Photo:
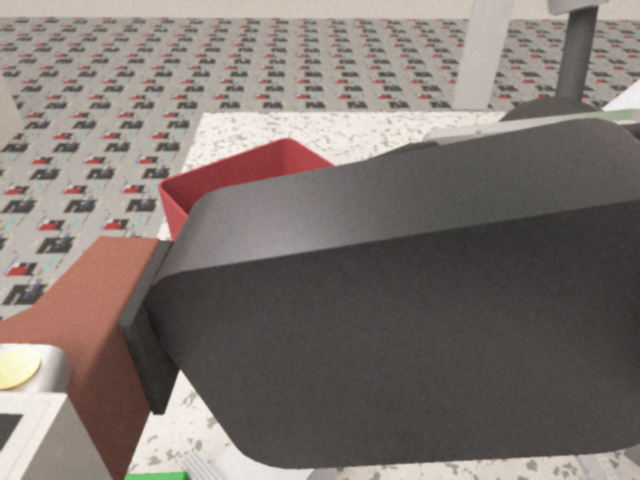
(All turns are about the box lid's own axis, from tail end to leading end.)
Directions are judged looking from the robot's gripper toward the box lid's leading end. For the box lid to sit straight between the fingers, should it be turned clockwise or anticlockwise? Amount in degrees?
Clockwise, 16°
